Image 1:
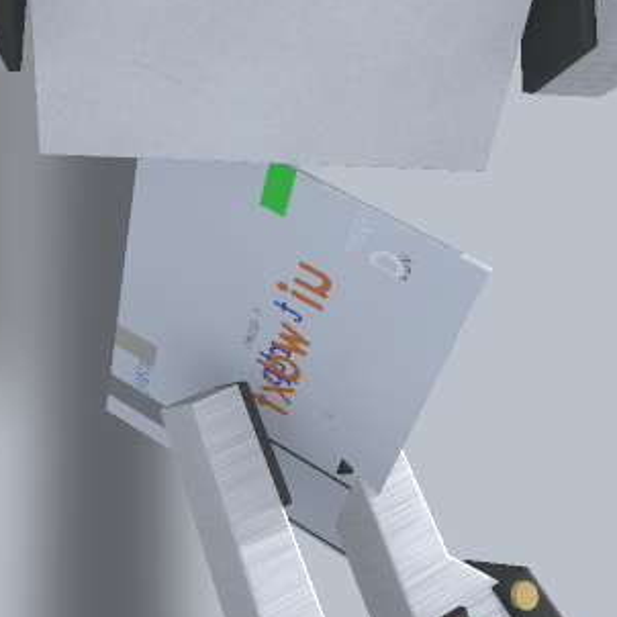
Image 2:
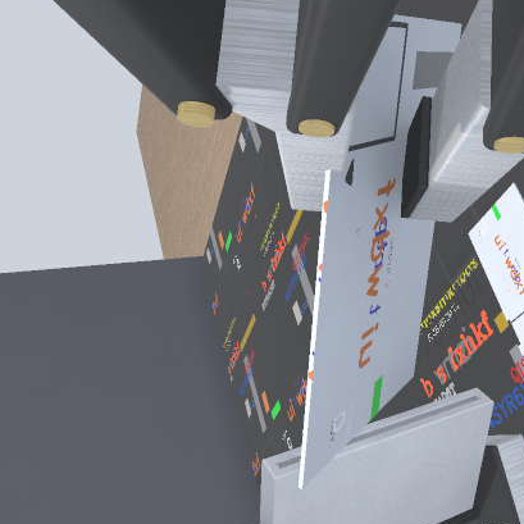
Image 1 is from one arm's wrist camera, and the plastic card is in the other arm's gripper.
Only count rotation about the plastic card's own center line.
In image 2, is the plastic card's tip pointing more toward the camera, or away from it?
away
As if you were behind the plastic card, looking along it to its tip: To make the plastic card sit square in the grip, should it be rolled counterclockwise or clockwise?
counterclockwise
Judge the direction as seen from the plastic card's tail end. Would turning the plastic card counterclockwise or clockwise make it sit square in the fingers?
counterclockwise
